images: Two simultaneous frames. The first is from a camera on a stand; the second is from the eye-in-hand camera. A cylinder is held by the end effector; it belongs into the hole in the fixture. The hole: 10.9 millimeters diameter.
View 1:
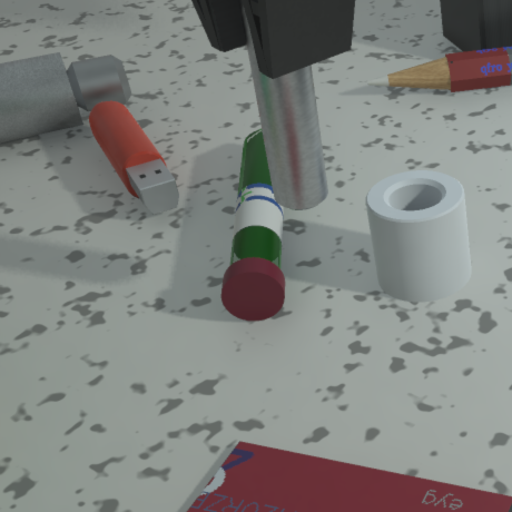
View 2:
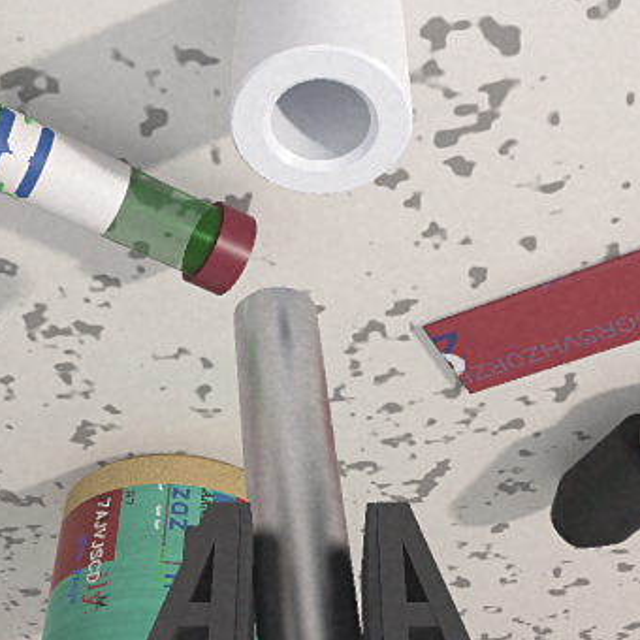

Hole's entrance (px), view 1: (414, 194)
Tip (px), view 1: (301, 197)
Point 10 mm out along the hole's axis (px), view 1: (409, 150)
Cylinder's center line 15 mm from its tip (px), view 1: (291, 129)
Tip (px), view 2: (274, 309)
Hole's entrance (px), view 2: (320, 126)
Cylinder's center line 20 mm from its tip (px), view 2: (289, 447)
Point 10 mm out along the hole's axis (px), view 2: (321, 188)
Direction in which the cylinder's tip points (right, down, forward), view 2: [-0.10, -0.77, 0.63]
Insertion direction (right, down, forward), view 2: [0.00, -0.77, 0.64]
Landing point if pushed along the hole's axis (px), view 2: (275, 269)
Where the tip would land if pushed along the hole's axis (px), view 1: (308, 227)
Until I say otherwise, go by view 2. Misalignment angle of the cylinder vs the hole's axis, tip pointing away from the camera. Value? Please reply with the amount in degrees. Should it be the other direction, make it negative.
-0.6
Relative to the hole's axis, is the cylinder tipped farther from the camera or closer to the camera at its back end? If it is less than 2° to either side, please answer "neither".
neither
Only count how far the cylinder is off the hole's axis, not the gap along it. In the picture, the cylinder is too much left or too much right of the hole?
Too much left
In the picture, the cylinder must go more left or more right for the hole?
More right
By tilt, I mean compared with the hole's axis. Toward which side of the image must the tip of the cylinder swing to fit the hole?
Right
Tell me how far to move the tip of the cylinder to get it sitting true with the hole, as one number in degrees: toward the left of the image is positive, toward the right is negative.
-5.7°
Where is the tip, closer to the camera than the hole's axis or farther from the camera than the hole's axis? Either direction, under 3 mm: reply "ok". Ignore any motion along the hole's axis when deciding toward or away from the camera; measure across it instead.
Farther
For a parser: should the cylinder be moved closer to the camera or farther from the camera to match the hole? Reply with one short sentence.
It should be moved closer to the camera.
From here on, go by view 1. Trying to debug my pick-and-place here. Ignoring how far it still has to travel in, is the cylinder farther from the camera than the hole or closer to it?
Closer
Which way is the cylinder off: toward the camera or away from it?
Toward the camera, 6.8 mm.
